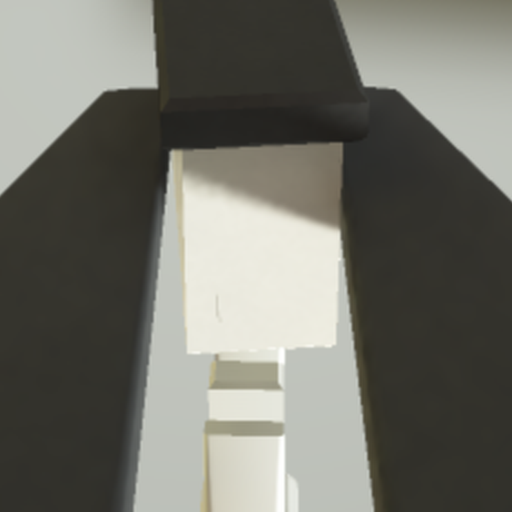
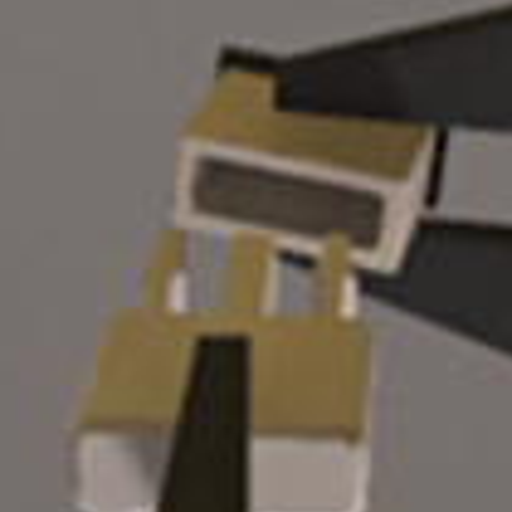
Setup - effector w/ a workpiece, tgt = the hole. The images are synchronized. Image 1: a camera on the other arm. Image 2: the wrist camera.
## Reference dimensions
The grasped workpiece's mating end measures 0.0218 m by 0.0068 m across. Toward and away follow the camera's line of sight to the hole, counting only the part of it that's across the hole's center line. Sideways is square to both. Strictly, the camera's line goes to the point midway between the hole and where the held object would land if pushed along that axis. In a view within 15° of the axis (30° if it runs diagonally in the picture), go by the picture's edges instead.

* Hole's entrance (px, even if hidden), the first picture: (246, 247)
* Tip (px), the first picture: (246, 371)
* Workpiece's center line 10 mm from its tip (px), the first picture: (247, 466)
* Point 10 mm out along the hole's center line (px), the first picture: (246, 338)
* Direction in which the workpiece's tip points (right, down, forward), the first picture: [-0.01, -0.97, -0.25]
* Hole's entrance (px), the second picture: (286, 202)
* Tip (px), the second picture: (256, 259)
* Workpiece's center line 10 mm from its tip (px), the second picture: (247, 307)
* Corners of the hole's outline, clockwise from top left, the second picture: (194, 152), (387, 194), (378, 254), (188, 211)
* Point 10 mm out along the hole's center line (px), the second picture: (263, 243)
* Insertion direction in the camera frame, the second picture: [0.23, -0.25, 0.94]
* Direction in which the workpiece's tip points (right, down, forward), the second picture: [0.05, -0.26, 0.96]
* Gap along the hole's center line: 13.7 mm
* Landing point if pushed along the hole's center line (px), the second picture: (288, 203)
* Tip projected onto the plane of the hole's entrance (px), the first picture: (246, 249)

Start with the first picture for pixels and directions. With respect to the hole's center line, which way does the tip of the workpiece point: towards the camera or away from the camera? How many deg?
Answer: Away, 10 degrees

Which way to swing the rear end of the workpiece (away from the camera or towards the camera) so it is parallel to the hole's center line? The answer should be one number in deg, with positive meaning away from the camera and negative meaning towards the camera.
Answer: 10

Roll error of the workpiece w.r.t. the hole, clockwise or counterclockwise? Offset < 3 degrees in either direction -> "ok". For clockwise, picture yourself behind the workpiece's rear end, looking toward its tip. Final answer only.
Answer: Counterclockwise

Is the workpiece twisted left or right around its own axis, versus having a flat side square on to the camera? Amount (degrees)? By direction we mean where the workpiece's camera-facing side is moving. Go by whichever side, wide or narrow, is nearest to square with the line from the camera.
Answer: Left, 2 degrees

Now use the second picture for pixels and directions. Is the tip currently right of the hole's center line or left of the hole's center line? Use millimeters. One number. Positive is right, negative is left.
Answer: 0.2
